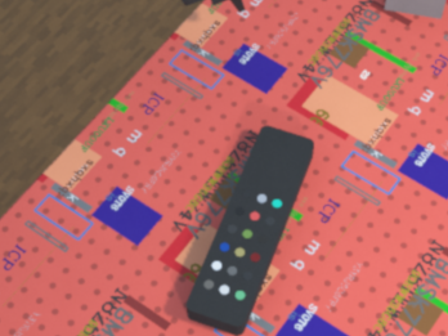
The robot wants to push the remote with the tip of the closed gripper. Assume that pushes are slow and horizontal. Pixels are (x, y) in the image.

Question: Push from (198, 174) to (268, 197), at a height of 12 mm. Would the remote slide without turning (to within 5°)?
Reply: No
